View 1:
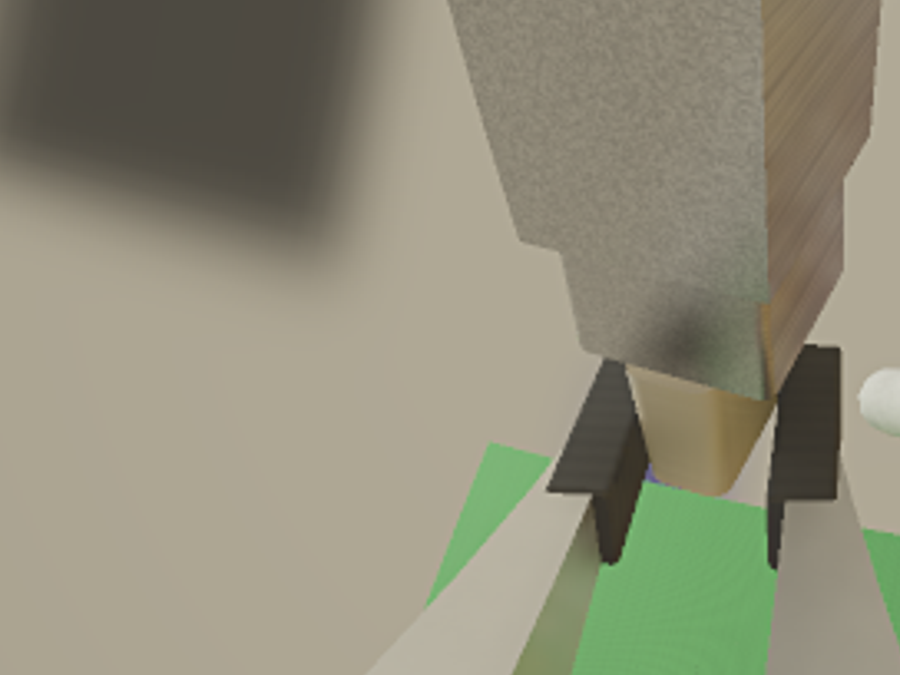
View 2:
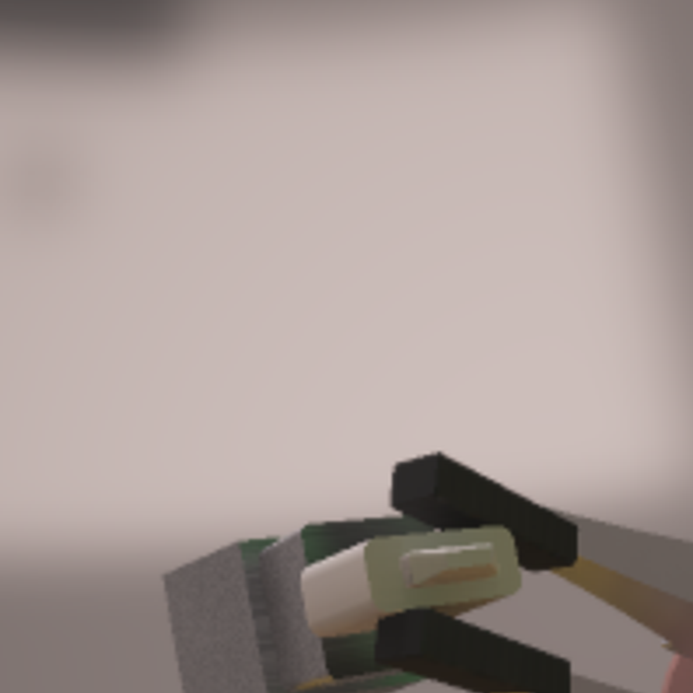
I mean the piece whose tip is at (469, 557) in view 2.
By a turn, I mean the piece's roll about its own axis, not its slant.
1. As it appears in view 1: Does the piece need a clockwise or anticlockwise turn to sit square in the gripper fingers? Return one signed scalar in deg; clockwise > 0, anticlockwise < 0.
-19
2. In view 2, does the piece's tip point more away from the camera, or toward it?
Toward
